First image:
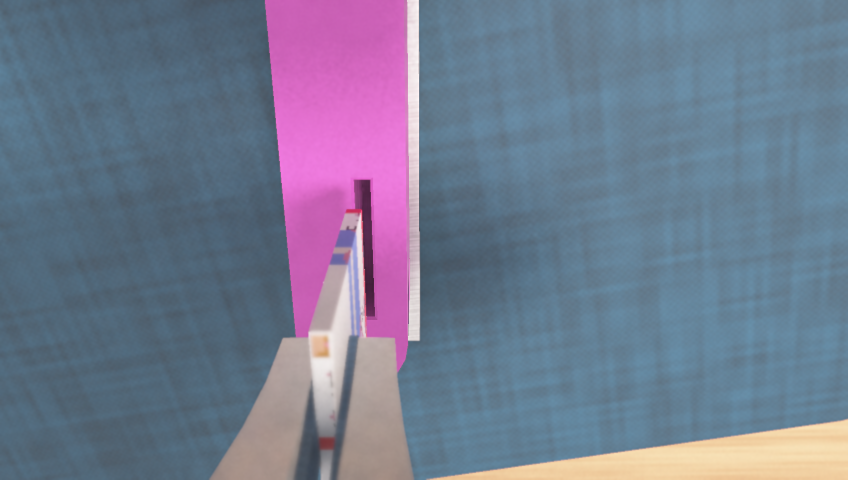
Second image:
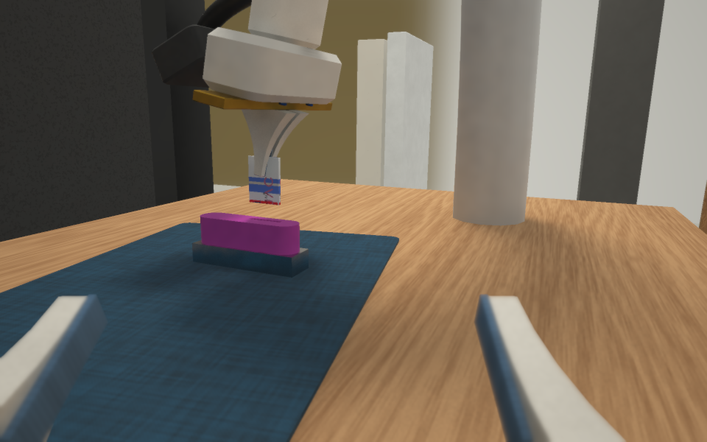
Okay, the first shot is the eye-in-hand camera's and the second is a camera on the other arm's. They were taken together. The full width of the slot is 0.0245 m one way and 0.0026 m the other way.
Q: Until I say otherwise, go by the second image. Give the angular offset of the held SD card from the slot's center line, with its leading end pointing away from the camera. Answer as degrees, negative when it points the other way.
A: 0

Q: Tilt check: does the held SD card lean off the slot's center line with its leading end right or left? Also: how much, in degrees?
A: 0°
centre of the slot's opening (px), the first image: [364, 252]
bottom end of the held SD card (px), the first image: [357, 285]
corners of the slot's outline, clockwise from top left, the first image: [353, 180], [370, 180], [374, 317], [359, 317]
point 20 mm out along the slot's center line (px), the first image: [351, 314]
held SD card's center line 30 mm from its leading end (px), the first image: [330, 422]
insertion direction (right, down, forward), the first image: [0.00, -0.40, 0.92]
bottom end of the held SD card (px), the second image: [264, 203]
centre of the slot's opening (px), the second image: [265, 219]
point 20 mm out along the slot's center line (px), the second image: [264, 191]
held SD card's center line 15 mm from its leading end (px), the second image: [264, 181]
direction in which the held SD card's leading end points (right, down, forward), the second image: [-0.02, 0.98, 0.22]
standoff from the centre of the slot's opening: 11.6 mm
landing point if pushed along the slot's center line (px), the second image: [265, 219]
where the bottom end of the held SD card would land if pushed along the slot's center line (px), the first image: [364, 252]

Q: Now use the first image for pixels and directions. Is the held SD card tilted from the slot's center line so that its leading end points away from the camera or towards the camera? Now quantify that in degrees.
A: towards, 1°
